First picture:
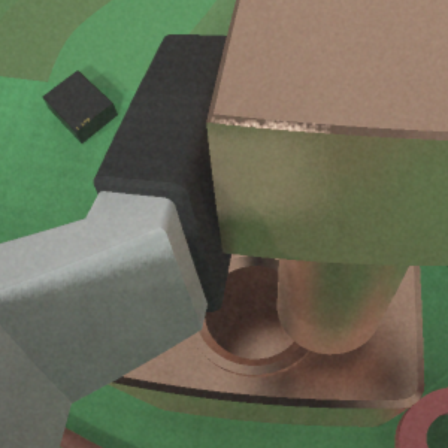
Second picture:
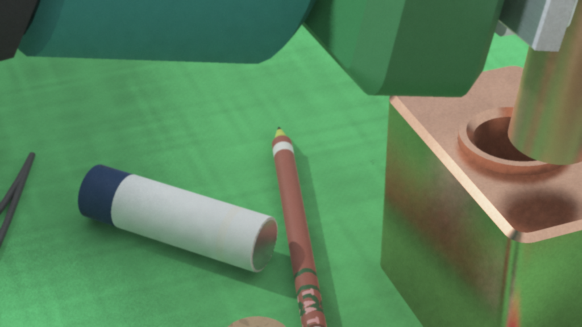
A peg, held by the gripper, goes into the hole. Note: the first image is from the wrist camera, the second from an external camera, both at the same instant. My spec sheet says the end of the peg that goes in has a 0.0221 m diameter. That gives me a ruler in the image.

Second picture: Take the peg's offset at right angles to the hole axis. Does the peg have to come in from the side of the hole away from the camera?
No

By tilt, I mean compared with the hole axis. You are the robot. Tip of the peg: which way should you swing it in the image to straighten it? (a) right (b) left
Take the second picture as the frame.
a

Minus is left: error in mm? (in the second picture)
9.0 mm

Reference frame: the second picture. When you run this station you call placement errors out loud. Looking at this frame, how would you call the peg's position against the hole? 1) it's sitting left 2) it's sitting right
2

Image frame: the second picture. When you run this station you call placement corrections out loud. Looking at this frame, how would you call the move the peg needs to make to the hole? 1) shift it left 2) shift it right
1
